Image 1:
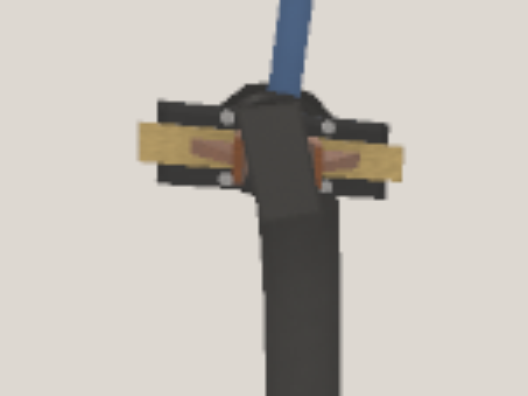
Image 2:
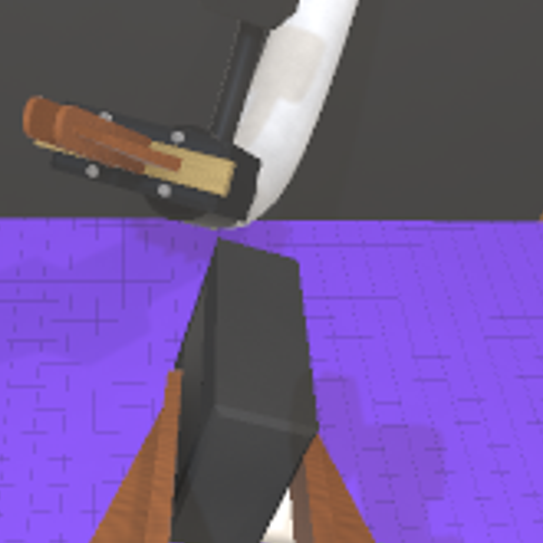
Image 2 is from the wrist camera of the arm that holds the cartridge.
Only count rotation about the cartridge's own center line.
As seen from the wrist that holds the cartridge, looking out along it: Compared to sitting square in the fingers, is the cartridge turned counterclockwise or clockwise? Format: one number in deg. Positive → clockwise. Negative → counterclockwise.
13
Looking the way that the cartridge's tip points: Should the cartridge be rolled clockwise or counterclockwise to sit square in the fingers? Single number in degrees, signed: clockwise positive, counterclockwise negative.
-13
